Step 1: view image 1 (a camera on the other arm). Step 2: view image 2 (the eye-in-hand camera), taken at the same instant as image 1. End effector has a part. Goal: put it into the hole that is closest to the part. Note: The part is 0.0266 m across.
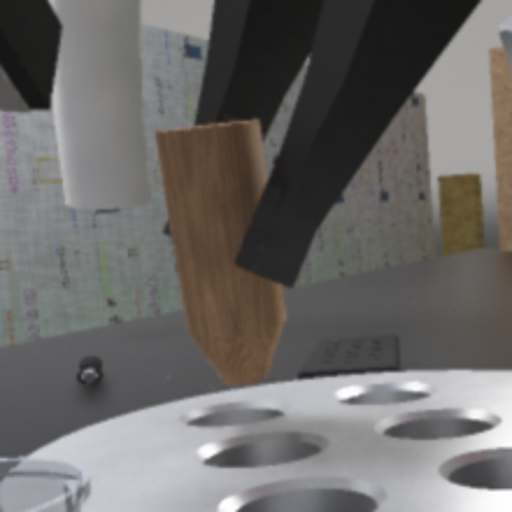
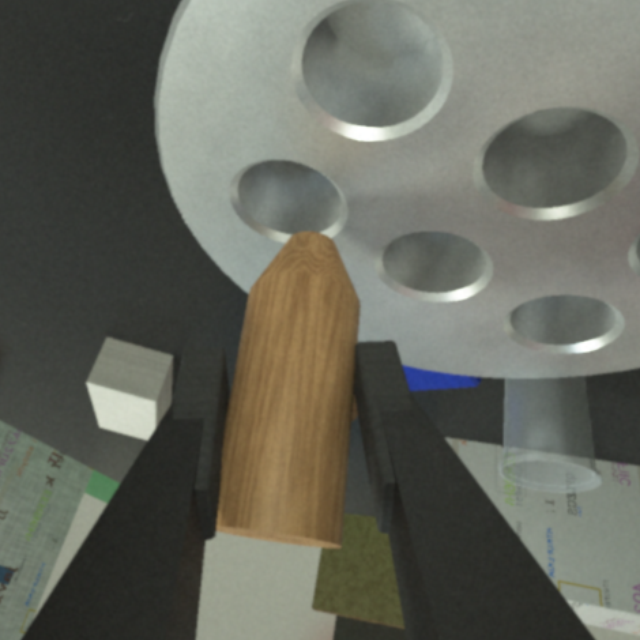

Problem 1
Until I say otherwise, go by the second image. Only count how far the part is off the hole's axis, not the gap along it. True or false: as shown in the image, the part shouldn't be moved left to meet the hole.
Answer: False

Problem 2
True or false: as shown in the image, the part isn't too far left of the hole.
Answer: True

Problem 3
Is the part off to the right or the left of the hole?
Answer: It's off to the right.

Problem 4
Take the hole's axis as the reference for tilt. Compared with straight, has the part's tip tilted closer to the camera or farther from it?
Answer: Closer to the camera.

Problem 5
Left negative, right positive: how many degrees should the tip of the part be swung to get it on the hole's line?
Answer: 5°

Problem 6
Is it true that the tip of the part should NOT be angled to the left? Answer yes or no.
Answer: yes
